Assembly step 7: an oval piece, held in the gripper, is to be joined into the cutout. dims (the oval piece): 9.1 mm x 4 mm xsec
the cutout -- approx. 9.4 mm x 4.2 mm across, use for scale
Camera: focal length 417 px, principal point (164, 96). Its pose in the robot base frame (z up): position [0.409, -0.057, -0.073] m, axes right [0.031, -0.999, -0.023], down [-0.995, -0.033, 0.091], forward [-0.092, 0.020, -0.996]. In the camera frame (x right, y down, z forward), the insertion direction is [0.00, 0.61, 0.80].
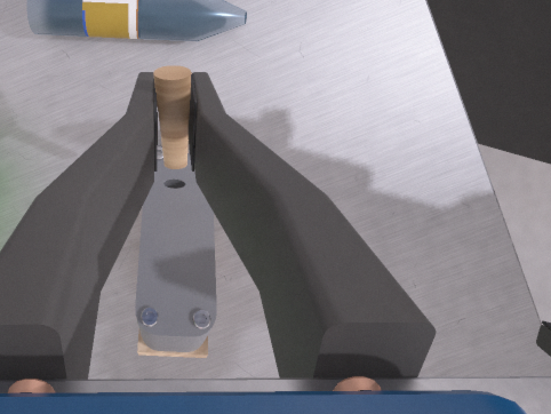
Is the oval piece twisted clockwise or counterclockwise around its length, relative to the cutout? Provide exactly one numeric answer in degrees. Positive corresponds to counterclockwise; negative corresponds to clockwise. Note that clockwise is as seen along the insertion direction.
3
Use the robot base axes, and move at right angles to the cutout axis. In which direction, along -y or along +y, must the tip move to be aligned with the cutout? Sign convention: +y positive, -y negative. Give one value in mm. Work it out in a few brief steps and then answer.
Move right ≈ -0.1 mm, along [-0.02, -1.00, 0.02]
Move farther from the camera ≈ 0.0 mm, along [0.74, -0.02, -0.68]
y: -0.1 × -1.0 + 0.0 × -0.02 = 0.1 mm
So: 0.1
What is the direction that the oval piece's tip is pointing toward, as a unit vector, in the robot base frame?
[-0.53, -0.03, -0.85]
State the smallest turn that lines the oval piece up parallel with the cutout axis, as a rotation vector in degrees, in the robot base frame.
[1, 10, -1]
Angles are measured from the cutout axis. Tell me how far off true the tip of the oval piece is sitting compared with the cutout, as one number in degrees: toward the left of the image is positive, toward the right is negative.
-2°
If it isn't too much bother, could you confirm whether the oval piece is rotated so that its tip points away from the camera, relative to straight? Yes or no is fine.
Yes
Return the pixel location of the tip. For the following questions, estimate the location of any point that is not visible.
(175, 164)
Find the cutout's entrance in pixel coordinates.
(174, 183)
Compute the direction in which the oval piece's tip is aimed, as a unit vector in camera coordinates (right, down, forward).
[0.04, 0.45, 0.89]
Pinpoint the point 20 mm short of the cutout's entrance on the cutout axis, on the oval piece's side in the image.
(175, 161)
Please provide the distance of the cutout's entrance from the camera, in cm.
18.3 cm
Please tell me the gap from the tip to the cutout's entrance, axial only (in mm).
17.5 mm
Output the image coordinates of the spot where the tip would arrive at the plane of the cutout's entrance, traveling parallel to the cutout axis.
(174, 183)
